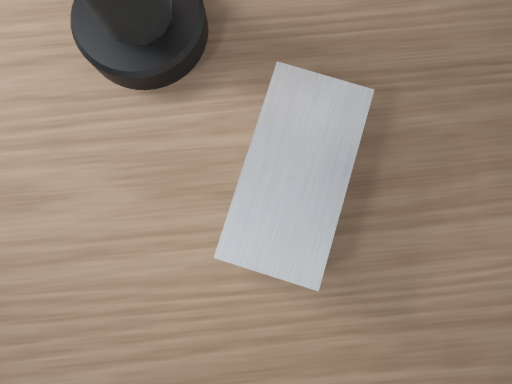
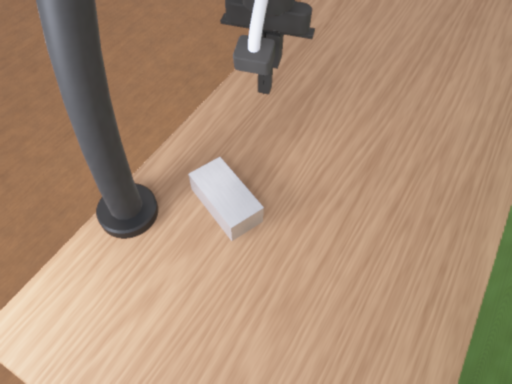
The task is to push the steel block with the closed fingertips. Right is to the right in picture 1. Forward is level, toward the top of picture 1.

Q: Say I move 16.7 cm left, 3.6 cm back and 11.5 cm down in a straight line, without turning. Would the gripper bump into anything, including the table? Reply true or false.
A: true
